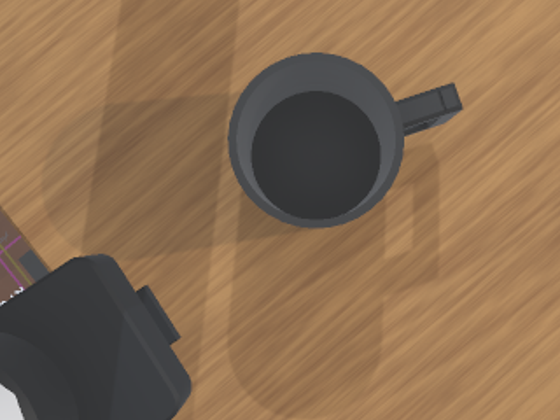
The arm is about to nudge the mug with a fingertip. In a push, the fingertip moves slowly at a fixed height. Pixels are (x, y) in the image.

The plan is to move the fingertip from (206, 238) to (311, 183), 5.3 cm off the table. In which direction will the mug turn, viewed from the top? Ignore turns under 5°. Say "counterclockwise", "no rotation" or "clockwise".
counterclockwise
